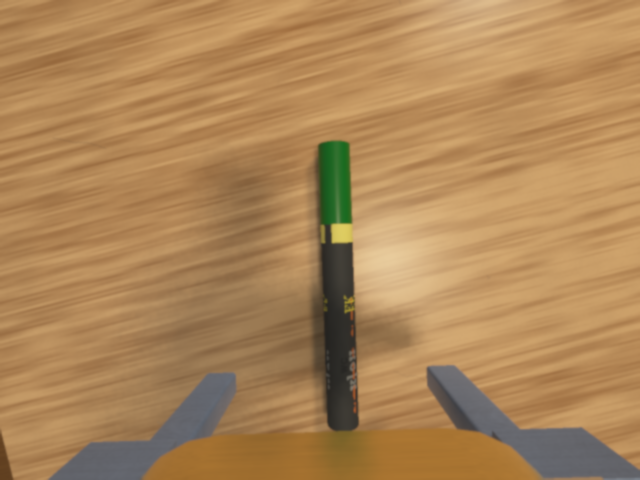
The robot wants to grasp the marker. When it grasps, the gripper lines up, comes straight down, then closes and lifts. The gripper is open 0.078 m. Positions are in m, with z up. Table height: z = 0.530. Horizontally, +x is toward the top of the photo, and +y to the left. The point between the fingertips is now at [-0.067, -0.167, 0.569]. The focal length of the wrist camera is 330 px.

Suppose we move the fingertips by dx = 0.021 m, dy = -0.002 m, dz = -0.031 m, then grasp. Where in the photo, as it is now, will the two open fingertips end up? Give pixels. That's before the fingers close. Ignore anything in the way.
[256, 314] and [411, 308]

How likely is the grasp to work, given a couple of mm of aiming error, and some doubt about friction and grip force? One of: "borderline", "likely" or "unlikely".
likely
